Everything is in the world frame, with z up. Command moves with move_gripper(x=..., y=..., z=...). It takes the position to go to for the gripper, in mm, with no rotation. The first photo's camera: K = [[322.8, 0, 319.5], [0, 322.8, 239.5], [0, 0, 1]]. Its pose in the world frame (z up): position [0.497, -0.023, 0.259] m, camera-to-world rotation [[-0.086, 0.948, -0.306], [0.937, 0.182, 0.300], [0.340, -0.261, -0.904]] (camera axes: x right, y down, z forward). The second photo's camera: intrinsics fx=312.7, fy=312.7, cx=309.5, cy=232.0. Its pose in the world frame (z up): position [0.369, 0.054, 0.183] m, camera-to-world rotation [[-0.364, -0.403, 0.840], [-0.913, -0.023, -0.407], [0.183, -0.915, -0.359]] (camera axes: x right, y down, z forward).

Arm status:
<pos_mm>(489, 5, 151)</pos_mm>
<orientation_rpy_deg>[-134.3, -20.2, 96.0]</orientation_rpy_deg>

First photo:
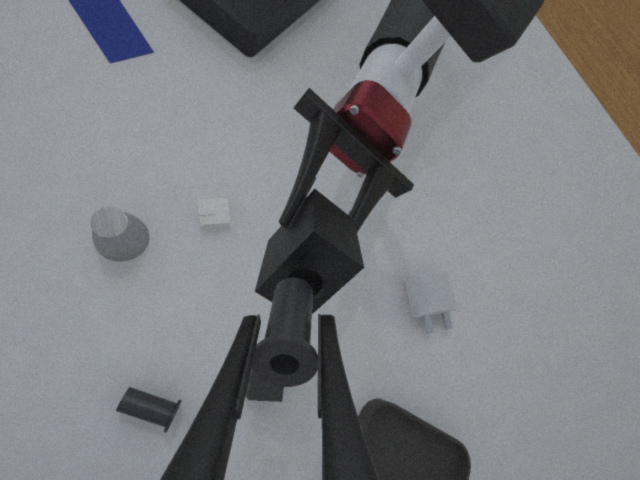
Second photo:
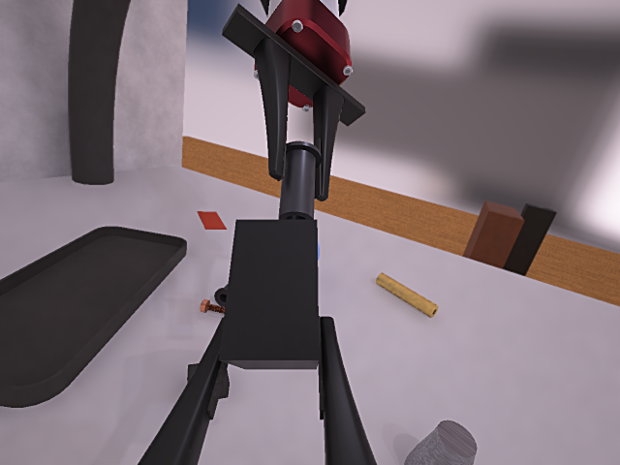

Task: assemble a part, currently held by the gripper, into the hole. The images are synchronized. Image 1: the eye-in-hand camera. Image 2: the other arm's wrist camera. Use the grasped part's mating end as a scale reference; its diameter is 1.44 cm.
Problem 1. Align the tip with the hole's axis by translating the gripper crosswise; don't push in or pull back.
move_gripper(x=492, y=10, z=149)

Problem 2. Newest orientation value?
[-134.3, -20.2, 96.0]
